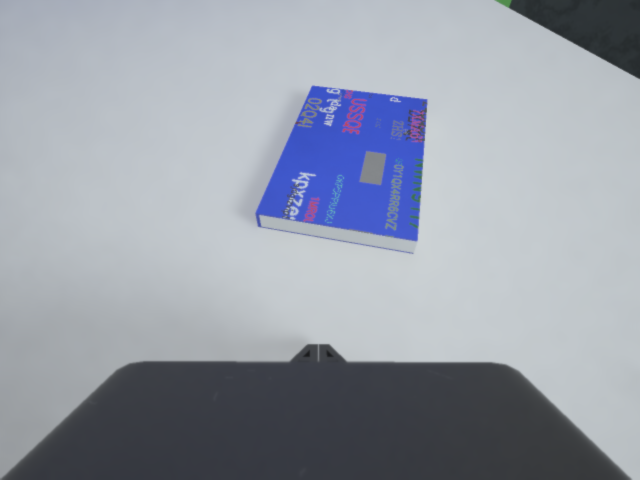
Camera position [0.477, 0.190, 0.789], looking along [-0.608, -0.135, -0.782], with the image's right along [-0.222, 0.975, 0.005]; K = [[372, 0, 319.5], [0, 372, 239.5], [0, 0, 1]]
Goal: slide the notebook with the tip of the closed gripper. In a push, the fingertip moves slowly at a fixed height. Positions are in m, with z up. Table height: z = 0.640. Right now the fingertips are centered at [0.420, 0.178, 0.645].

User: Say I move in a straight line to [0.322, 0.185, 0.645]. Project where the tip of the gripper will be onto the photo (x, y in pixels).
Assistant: [370, 187]

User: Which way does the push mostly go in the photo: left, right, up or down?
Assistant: up

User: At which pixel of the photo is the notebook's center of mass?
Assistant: [353, 154]

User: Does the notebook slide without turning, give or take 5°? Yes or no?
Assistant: No

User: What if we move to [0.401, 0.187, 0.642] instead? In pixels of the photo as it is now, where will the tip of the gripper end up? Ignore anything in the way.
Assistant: [348, 317]
